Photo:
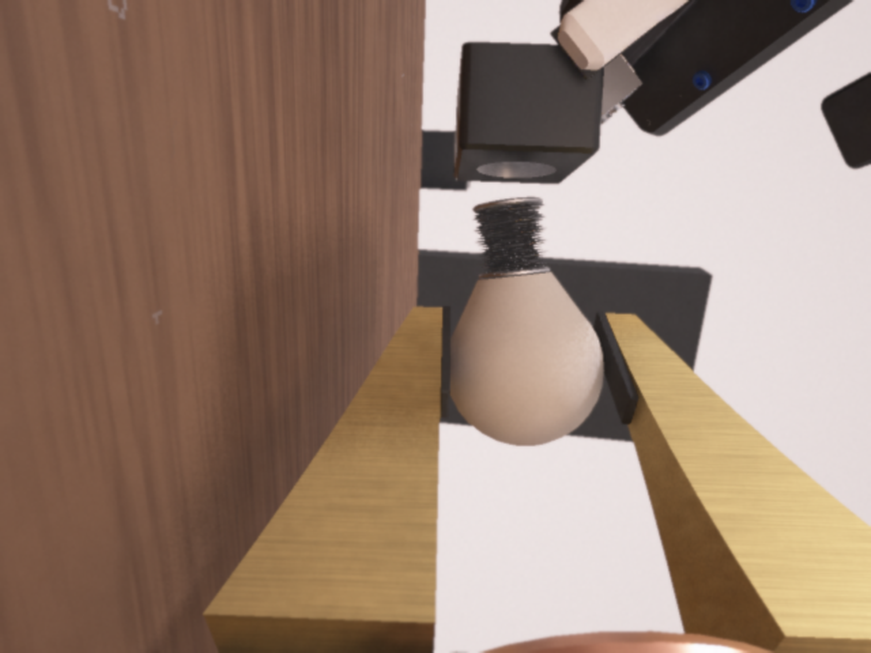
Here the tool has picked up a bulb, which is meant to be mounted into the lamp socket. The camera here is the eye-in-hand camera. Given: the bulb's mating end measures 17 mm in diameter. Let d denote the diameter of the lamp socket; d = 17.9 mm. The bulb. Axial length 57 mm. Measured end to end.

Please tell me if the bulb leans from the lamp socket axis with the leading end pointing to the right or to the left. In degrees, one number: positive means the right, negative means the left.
-8
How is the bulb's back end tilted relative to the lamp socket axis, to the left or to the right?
right
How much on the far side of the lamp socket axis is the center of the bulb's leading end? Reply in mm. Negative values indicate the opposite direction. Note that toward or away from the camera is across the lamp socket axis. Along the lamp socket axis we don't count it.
0.6
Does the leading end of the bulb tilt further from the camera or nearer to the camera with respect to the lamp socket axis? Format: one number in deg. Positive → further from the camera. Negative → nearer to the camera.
-1
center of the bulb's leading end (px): (507, 202)
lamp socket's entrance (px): (516, 170)
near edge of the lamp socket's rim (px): (516, 161)
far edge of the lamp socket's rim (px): (515, 177)
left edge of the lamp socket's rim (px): (477, 169)
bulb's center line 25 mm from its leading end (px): (517, 310)
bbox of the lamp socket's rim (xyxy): [477, 161, 556, 177]
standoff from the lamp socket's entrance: 7.3 mm
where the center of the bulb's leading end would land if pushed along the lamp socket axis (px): (508, 170)
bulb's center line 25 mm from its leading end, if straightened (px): (502, 310)
